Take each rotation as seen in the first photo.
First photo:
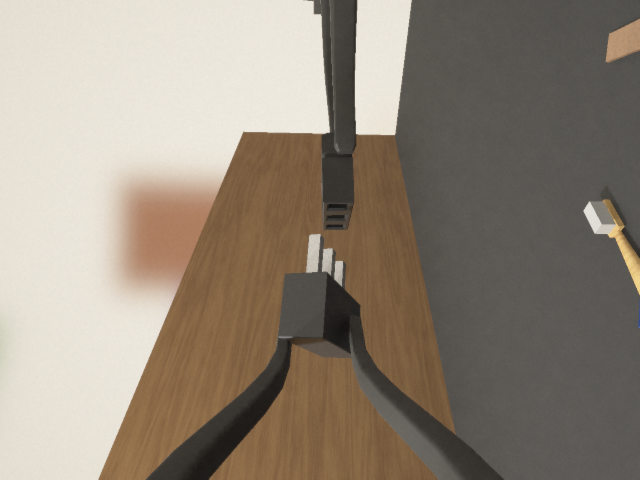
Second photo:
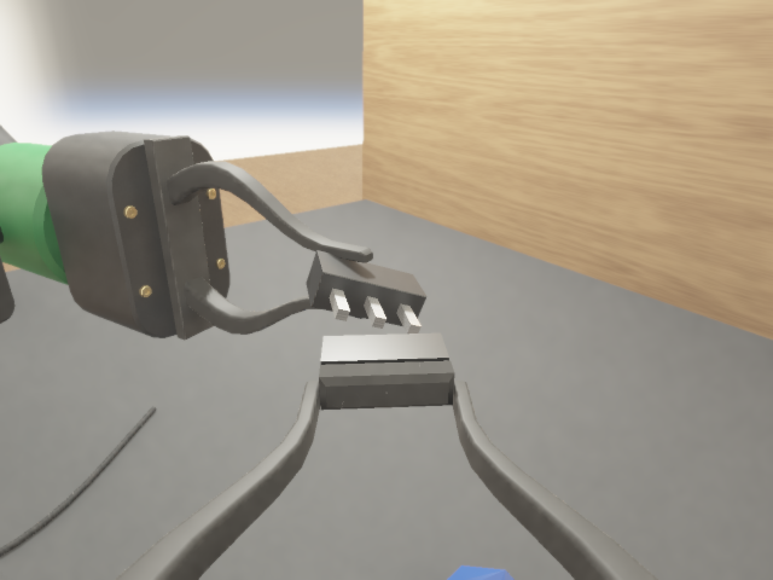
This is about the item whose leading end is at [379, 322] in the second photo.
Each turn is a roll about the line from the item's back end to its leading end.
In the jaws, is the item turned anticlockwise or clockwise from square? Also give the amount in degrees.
19 degrees anticlockwise
